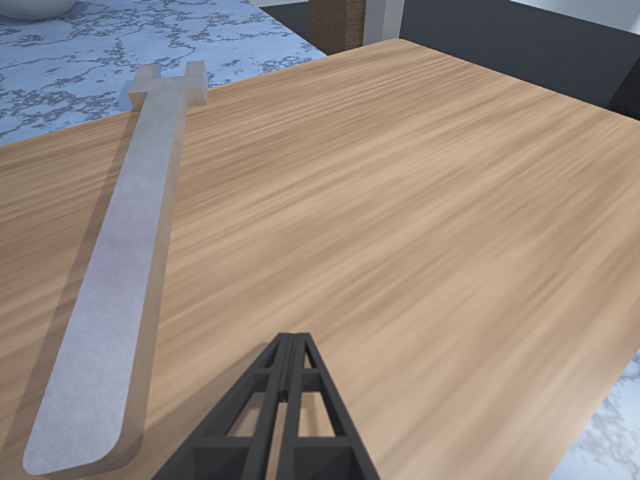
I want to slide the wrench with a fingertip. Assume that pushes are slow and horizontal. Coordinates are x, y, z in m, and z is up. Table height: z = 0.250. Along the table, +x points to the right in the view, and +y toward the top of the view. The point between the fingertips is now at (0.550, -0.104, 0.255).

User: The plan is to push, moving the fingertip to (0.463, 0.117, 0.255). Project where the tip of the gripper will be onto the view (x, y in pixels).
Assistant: (205, 85)

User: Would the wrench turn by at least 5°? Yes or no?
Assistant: No

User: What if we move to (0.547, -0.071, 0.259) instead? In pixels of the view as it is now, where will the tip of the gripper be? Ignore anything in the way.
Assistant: (292, 260)

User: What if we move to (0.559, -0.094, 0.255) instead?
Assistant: (321, 312)

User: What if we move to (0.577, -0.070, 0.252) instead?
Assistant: (359, 268)

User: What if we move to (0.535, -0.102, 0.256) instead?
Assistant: (254, 330)
